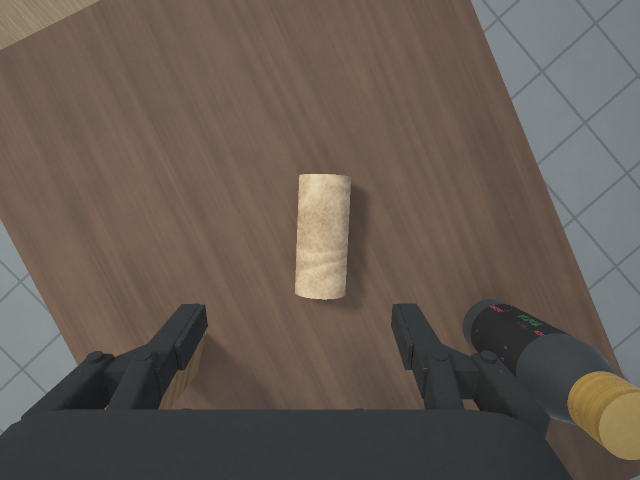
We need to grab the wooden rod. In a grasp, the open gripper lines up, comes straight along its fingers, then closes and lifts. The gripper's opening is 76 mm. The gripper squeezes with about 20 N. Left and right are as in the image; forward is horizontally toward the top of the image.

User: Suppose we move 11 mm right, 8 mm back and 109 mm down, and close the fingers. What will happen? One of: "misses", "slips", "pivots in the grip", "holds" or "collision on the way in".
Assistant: holds

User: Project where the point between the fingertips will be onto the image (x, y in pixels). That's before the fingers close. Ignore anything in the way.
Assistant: [324, 282]

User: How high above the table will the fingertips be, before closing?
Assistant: 5 mm

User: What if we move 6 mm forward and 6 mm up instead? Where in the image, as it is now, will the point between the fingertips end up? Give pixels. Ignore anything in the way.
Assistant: [298, 303]

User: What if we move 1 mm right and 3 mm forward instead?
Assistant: [302, 308]

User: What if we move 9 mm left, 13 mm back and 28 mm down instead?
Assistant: [284, 324]
